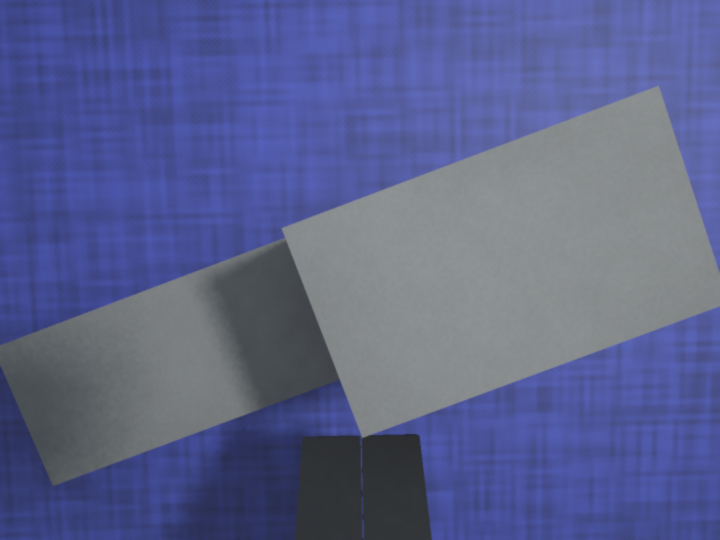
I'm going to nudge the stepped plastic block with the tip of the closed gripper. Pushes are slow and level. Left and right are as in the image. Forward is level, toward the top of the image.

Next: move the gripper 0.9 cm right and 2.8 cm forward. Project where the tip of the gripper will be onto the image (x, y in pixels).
(404, 337)

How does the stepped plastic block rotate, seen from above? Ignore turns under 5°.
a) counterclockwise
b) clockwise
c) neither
c
